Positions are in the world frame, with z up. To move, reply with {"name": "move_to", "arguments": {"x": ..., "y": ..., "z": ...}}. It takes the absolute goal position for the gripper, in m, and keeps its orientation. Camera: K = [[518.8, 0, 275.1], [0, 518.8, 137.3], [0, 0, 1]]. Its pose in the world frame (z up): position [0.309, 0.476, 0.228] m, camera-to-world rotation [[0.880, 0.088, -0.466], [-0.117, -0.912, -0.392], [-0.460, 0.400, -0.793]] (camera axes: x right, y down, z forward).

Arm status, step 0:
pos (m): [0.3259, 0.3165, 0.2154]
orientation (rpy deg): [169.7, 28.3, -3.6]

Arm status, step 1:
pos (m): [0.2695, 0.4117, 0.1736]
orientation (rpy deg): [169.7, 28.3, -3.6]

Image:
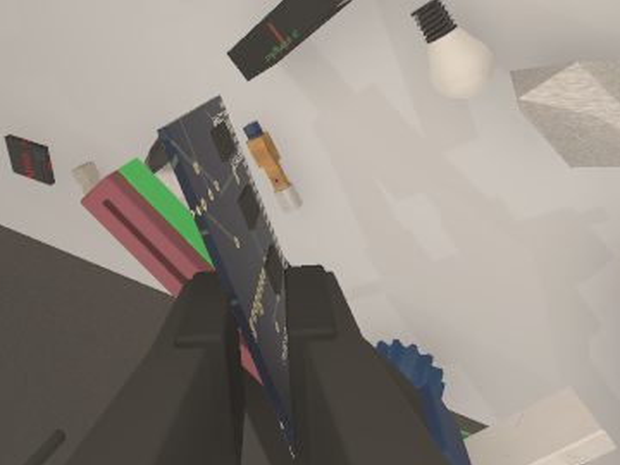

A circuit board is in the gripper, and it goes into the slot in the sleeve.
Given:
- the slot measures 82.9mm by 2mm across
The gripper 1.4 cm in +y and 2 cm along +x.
{"name": "move_to", "arguments": {"x": 0.2895, "y": 0.4257, "z": 0.1736}}
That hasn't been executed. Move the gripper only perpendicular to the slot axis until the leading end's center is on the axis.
{"name": "move_to", "arguments": {"x": 0.2539, "y": 0.3949, "z": 0.1854}}
